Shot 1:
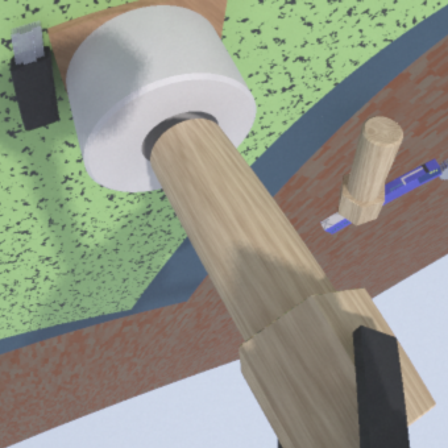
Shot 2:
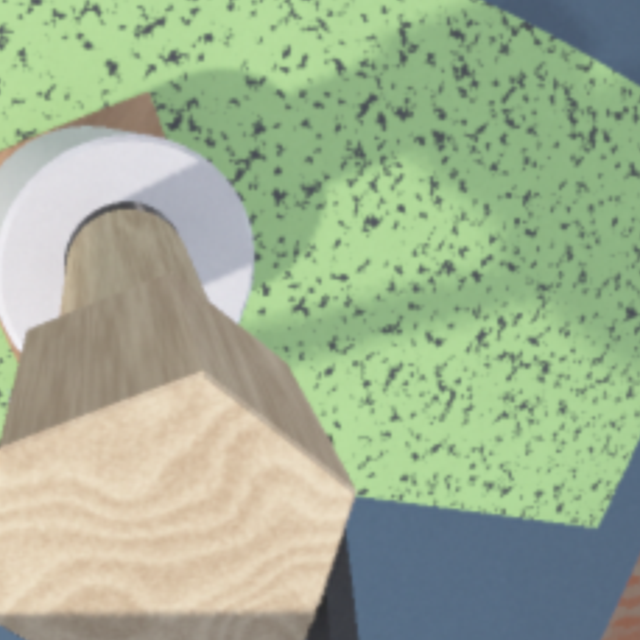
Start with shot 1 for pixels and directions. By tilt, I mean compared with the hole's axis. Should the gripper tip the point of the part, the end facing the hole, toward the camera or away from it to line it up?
Toward the camera
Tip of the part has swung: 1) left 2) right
1
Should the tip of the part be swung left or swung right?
It should be swung right.
